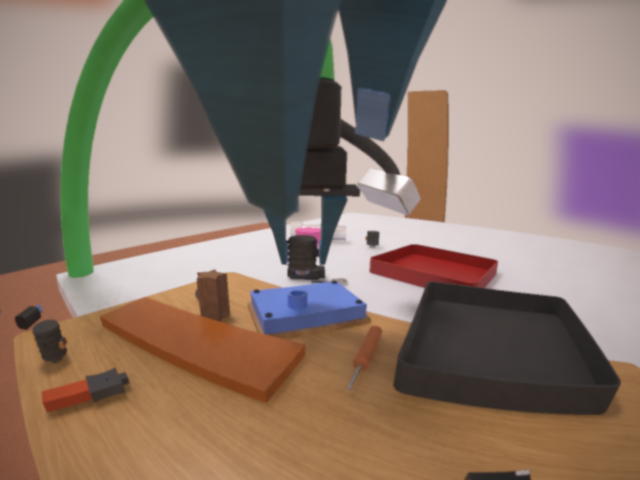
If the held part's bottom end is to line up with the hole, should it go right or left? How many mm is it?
left, 4 mm
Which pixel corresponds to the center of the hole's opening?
[297, 292]
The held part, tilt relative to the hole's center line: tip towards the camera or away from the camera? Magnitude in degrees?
away, 2.9°
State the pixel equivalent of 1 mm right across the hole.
1.1
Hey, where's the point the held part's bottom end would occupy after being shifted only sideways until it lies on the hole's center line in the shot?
[297, 273]
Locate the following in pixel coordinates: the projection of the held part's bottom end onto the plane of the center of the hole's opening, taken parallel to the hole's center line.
[302, 291]
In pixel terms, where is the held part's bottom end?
[302, 272]
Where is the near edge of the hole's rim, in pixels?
[297, 295]
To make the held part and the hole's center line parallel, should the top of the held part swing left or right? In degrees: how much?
right, 0.1°
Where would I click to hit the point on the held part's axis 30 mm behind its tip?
[302, 239]
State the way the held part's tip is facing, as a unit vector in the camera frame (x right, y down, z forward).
[-0.02, 0.97, 0.25]
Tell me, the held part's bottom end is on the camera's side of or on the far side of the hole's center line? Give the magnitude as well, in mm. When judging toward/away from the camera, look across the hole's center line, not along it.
Hard to tell from this view: probably between 0 mm and 11 mm to the far side. A closer look or another angle would help.
